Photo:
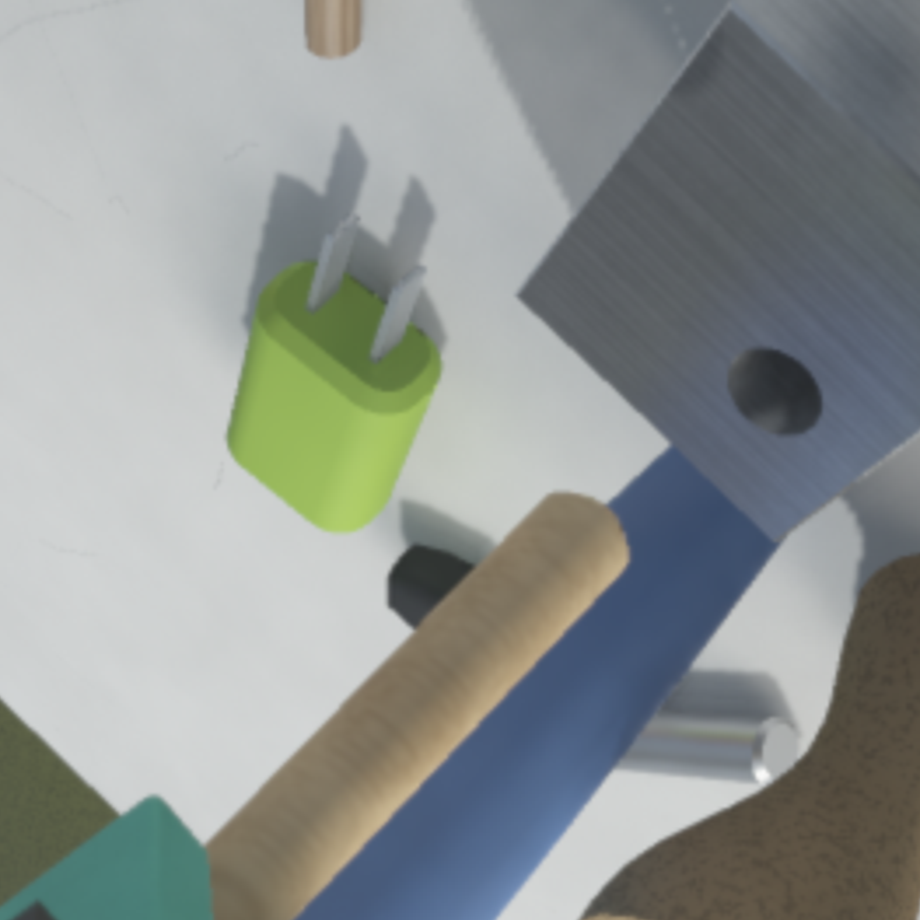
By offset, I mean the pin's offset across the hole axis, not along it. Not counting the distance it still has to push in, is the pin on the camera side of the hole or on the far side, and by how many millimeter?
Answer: On the camera side, 7.2 mm.
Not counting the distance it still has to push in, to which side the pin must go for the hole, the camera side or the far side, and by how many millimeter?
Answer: To the far side, 7.2 mm.
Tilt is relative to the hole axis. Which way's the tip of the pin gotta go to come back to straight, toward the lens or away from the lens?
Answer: Away
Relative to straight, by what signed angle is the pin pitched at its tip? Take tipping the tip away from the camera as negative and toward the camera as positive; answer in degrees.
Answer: +3°
